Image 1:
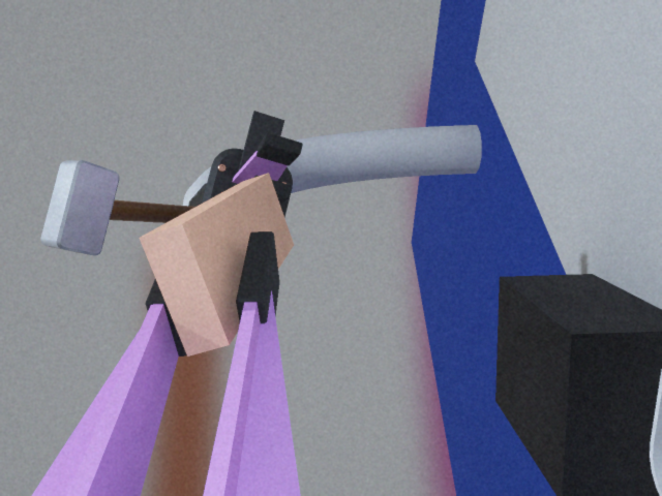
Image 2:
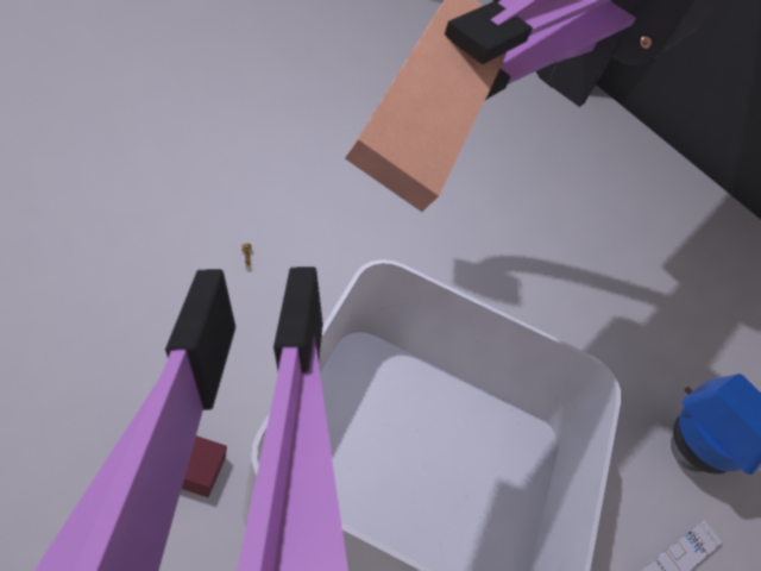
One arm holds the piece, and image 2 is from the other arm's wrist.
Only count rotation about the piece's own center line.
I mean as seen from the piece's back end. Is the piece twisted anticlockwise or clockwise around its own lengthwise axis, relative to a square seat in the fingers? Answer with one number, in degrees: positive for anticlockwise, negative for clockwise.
16
